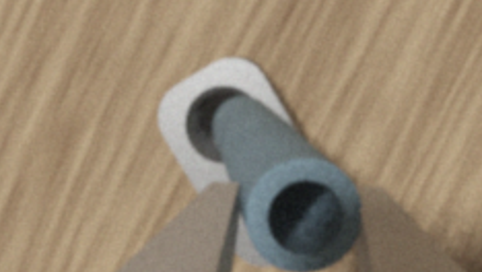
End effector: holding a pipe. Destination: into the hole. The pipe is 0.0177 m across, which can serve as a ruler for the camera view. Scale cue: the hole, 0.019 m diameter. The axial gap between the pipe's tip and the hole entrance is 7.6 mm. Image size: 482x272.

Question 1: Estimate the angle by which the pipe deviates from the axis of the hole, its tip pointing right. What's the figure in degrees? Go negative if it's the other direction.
-8

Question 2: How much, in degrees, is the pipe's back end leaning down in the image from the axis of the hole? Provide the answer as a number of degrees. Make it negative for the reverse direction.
1

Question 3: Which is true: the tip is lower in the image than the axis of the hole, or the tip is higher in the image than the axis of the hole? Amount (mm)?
0 mm

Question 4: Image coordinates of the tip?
(244, 127)

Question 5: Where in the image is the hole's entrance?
(223, 124)

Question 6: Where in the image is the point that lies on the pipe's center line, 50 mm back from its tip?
(261, 153)

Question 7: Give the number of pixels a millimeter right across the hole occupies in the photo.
3.4

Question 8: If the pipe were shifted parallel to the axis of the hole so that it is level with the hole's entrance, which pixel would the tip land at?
(246, 124)
